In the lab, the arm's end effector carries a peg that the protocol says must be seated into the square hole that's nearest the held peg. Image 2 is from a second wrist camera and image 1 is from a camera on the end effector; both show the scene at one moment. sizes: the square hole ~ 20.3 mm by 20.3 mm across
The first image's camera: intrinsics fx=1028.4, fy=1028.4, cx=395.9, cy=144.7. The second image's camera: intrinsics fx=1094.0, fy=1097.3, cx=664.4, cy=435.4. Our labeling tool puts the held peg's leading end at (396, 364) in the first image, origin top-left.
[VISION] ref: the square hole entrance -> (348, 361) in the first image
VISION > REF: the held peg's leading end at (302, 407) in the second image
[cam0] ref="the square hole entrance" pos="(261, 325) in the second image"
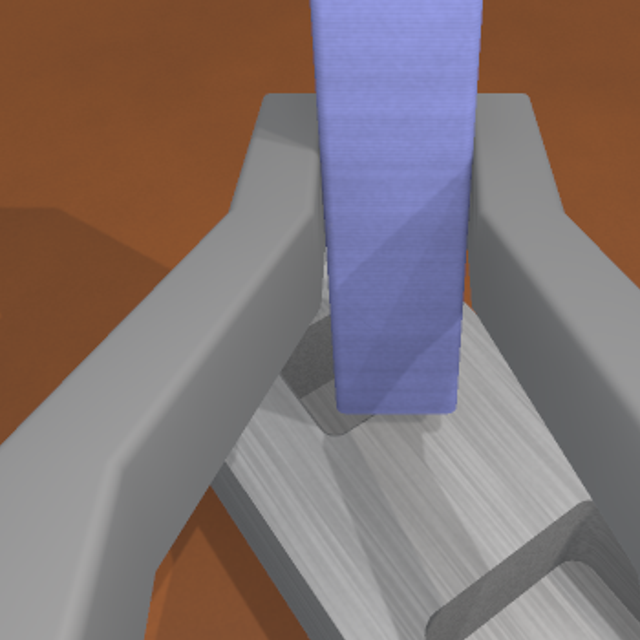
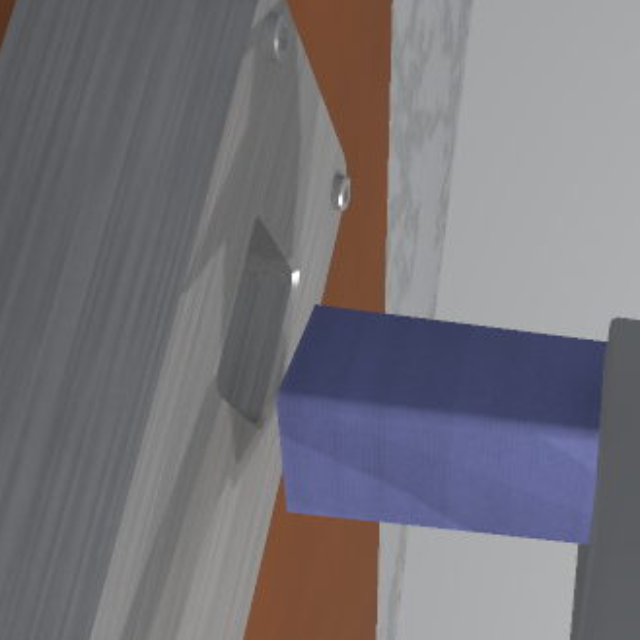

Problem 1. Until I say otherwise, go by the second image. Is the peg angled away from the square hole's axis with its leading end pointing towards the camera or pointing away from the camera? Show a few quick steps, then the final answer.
If it were straight, the peg would be seen about 76° from end-on
It's seen about 77° from end-on
Its back end leans 77 - 76 = 1° away from the camera, so its leading end points towards the camera
=> towards
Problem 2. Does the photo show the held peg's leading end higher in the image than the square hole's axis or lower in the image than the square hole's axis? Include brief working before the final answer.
Leading end at (302, 407), square hole at (261, 325)
Gap along the axis ≈ 5.7 mm
Pushed straight in, it lands at (253, 399)
Its miss has a component of 74.6 px down in the image
Scale that way ≈ 8.53 px/mm
Offset = 74.6 / 8.53 = 8.7 mm
=> lower
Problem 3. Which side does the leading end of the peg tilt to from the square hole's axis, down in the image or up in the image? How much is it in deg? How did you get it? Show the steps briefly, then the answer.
Leading end at (302, 407)
30 mm back along its center line: (554, 437)
If it were straight, that would be at (552, 449)
The difference has a component of 12.0 px up in the image
At about 8.28 px/mm, that's 12.0 / 8.28 = 1.4 mm
Its back end leans asin(1.4 / 30) = 3° that way, so its leading end points down in the image
=> down, 3°
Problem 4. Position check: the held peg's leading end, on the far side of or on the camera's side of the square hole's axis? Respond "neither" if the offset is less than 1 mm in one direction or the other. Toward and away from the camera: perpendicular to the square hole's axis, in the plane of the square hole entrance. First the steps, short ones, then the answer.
The second image: leading end at (302, 407), square hole at (261, 325)
The first image: leading end at (396, 364), square hole at (348, 361)
Let g be the gap along the axis, d the offset away from the second image's camera, and s the offset downward in the second image
s ≈ 8.7 mm
In the second image it looks 5.9 mm out along the axis: 0.96 g + 0.28 d - 0.01 s = 5.9
In the first image it looks 7.5 mm across the axis (right is positive): 0.68 d + 0.73 s = 7.5
Solving: g = 5.7 mm, d = 1.7 mm
=> far side
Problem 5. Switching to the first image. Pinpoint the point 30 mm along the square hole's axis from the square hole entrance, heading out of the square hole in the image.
(346, 242)
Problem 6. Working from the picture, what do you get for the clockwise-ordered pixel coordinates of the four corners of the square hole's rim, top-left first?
(264, 349), (363, 293), (434, 373), (331, 438)
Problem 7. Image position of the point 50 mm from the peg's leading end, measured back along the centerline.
(396, 120)
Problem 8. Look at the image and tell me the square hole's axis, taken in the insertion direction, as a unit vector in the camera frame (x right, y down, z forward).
[-0.02, 0.72, 0.69]
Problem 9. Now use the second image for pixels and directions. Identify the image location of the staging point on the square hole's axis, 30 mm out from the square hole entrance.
(516, 369)
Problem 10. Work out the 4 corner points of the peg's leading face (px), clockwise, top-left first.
(317, 299), (324, 416), (287, 516), (275, 396)
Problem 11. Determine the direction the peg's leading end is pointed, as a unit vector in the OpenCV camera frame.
[-0.99, -0.12, -0.10]
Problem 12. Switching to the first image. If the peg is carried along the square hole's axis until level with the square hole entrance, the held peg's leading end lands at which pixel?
(395, 384)
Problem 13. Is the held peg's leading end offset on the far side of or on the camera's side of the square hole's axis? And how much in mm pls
camera's side, 4.5 mm
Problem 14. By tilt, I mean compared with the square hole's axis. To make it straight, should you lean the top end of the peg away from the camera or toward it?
toward
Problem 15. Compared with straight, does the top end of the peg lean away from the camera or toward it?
away
